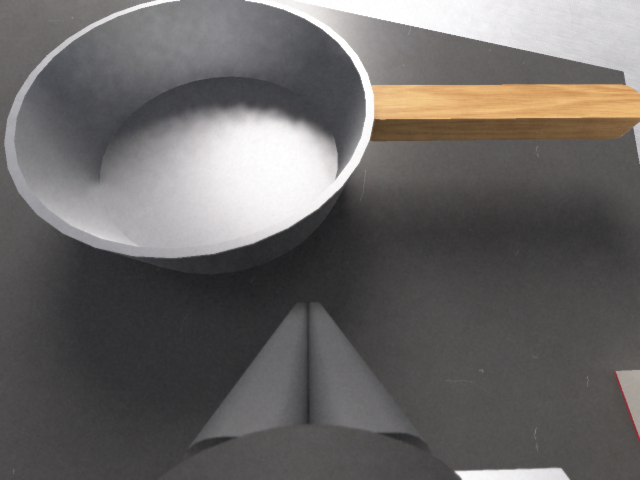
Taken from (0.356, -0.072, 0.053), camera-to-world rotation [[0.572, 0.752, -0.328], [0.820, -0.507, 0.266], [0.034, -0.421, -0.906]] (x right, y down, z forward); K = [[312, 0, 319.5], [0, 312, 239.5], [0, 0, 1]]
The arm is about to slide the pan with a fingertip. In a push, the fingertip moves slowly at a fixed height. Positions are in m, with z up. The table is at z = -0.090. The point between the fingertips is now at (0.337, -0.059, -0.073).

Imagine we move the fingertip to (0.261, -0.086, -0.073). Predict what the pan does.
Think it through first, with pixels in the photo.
The push goes from (308, 320) to (164, 214).
In the photo, it goes mostly left.
The center of mass is at (236, 141).
The push's line passes below the center of mass.
Pushing left, below the center of mass, turns it clockwise.
Answer: It slides, and turns clockwise by about 25° (seen from above).
